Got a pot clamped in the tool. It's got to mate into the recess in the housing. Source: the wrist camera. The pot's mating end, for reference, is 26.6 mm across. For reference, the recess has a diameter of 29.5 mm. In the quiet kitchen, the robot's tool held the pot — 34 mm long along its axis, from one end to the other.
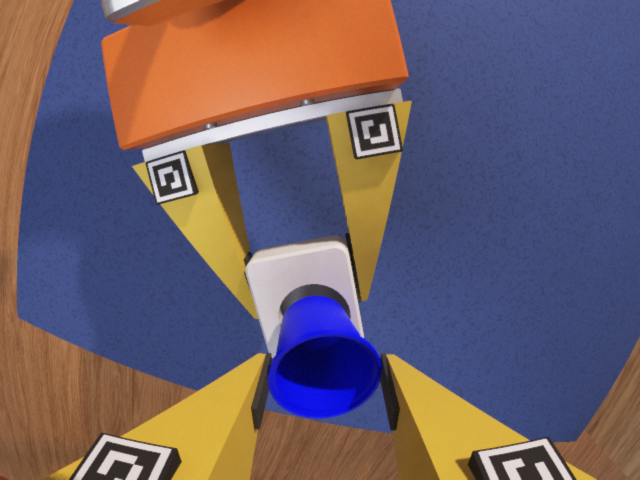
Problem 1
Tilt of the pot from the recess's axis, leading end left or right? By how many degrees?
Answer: left, 9 degrees

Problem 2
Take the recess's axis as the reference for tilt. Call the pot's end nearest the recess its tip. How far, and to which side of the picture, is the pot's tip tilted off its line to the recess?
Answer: 9° to the left

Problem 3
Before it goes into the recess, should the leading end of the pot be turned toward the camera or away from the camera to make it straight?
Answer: away

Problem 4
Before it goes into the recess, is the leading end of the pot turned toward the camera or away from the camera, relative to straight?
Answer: toward

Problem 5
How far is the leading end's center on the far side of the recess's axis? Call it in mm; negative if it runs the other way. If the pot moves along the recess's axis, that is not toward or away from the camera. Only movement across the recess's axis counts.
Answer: 2.0
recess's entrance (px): [314, 317]
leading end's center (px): [314, 324]
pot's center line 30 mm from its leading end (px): [324, 373]
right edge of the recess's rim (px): [350, 319]
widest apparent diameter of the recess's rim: 72 px
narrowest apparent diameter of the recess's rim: 64 px
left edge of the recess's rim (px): [278, 314]
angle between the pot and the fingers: 10 degrees
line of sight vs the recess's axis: 27 degrees
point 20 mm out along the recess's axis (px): [312, 342]
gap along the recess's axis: 2.4 mm
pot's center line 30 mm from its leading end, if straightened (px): [311, 366]
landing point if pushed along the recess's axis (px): [314, 321]
